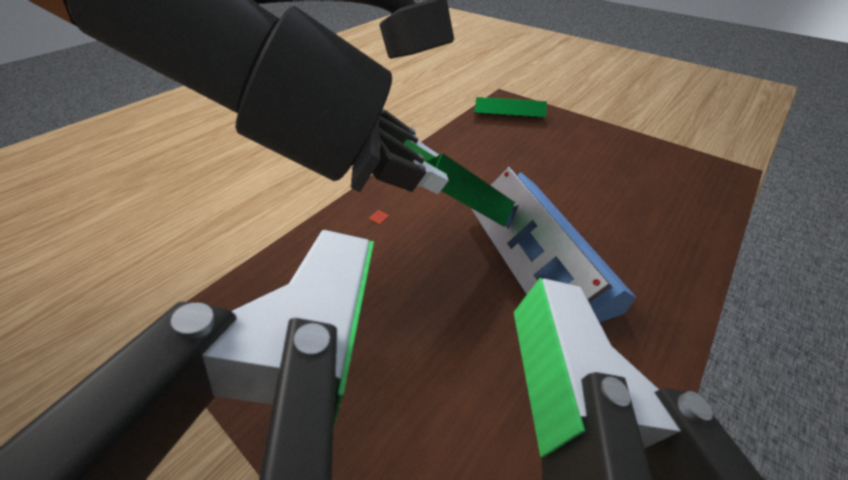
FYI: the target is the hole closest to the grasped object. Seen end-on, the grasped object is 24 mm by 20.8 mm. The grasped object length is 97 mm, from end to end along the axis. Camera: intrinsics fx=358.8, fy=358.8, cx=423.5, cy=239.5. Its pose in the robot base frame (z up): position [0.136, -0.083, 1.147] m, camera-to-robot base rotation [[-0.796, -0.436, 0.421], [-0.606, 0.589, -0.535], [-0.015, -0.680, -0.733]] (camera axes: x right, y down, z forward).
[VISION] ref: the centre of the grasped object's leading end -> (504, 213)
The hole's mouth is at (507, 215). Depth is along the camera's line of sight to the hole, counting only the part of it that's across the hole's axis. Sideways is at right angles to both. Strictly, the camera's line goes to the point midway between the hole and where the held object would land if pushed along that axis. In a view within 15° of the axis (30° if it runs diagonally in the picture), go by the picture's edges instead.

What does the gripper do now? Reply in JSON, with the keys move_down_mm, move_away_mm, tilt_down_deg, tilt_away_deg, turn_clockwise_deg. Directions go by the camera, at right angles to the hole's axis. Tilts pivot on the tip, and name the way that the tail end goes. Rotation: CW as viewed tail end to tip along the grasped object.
{"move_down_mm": 0.0, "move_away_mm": -0.1, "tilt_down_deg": 0, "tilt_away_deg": 0, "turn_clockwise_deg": 0}
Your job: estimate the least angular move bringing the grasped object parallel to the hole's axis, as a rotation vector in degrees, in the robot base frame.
[0, 0, 0]
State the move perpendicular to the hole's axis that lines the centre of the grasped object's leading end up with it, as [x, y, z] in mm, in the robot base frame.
[0.0, 0.1, 0.0]
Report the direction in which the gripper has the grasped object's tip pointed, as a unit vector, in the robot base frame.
[-0.40, -0.60, -0.69]
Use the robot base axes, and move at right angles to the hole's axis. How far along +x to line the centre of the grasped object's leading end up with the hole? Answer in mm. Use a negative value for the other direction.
0.0
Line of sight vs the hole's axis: 39°
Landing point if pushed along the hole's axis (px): (507, 215)
